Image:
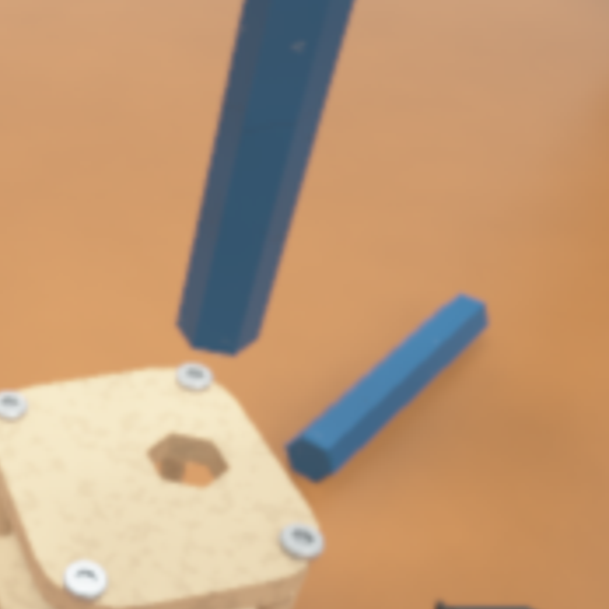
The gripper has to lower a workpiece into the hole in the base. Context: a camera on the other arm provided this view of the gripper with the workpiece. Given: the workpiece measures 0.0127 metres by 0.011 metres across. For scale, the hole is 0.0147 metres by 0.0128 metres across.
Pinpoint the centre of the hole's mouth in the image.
[187, 459]

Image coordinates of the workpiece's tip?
[215, 334]

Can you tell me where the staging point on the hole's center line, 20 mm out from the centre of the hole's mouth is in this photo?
[209, 369]

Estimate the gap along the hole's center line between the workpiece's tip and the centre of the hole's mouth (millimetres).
26.9 mm

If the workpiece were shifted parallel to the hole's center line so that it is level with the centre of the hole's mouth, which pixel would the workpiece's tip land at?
[185, 460]
